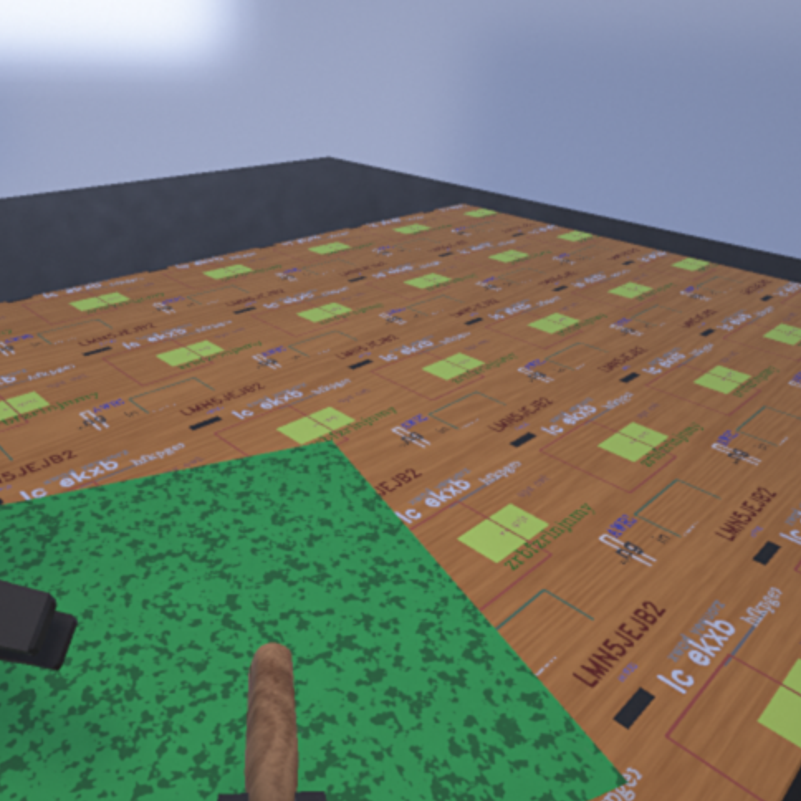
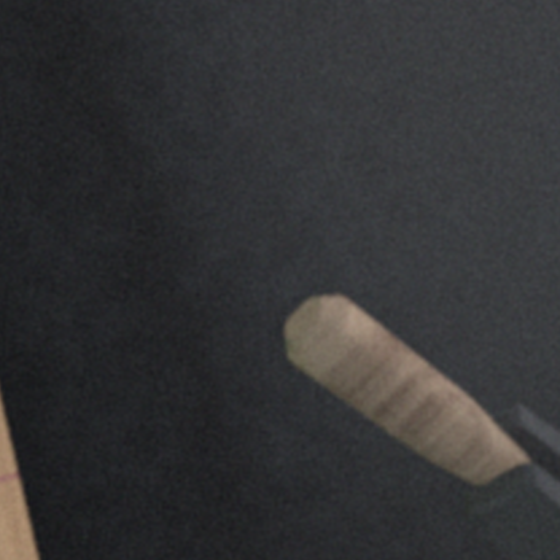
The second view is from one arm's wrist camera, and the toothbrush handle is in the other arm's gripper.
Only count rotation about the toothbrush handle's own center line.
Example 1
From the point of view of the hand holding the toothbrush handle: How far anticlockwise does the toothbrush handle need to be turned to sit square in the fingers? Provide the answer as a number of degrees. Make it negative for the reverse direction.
19.5
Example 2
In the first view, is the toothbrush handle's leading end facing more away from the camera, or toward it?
away
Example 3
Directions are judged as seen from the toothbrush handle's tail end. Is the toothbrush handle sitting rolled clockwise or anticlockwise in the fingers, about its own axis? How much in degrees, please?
clockwise, 19.5°
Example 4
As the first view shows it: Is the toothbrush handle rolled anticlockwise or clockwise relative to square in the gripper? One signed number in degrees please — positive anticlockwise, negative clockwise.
-19.5
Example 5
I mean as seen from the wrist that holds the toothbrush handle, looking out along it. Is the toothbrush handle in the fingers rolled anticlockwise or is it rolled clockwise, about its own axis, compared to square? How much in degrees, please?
clockwise, 19.5°
